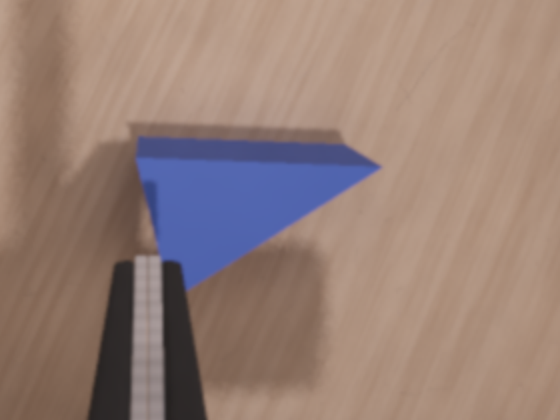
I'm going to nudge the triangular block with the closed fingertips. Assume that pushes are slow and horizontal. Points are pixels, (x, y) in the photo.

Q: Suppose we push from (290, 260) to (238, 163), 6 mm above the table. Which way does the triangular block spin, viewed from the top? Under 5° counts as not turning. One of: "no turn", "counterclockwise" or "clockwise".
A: counterclockwise
